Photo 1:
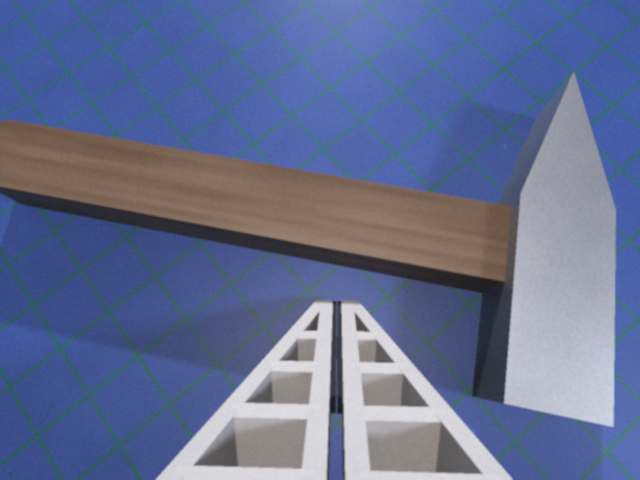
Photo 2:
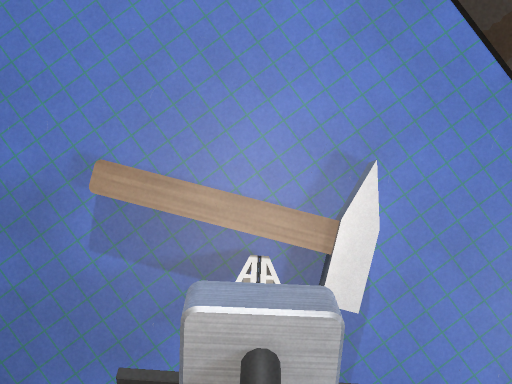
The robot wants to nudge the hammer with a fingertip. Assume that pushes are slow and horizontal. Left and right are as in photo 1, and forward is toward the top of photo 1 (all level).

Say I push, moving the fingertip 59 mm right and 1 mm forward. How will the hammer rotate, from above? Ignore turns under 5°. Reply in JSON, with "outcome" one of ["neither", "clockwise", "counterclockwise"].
{"outcome": "counterclockwise"}

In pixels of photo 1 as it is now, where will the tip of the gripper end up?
(560, 303)
